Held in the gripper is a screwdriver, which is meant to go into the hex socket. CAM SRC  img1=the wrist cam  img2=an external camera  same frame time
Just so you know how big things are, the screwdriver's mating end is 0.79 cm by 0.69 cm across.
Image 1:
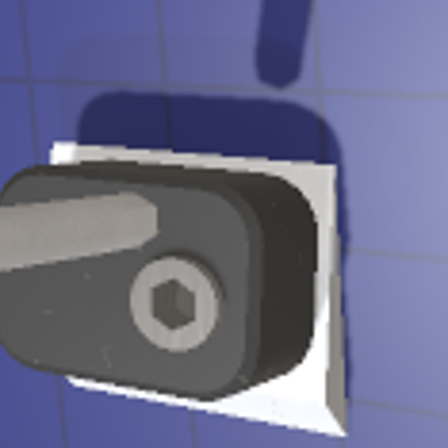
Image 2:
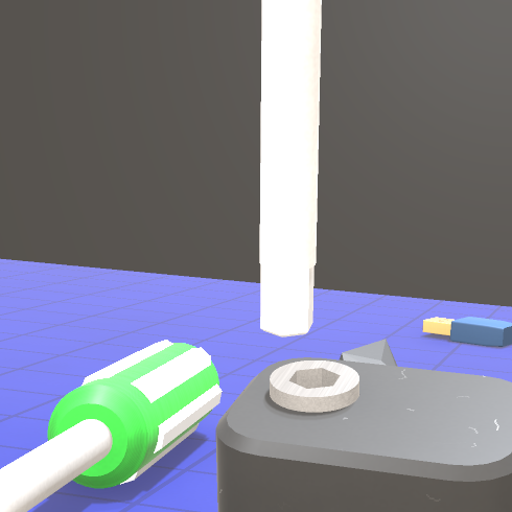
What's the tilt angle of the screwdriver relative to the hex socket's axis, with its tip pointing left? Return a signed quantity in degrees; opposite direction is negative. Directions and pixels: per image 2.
1
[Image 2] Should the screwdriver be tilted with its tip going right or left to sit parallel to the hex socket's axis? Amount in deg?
1 deg right
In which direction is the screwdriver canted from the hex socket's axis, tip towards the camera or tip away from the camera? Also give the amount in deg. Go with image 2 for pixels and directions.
0 deg
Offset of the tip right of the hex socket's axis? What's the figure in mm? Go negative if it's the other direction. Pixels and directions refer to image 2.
-4.1
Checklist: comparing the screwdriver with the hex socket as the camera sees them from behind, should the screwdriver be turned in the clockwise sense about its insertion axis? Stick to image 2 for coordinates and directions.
Yes
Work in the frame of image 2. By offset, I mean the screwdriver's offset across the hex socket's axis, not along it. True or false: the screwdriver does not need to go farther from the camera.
False
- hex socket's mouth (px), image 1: [172, 304]
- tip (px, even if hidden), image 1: [137, 219]
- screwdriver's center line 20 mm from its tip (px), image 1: [69, 229]
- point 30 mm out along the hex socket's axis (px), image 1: [80, 328]
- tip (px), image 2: [286, 328]
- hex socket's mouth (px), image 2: [314, 378]
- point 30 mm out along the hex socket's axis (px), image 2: [314, 193]
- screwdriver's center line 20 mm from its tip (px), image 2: [288, 194]
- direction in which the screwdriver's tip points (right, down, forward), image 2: [-0.03, 0.96, 0.28]
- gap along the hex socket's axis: 13.8 mm
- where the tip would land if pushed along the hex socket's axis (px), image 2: [287, 416]
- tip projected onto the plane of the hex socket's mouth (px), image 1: [176, 213]
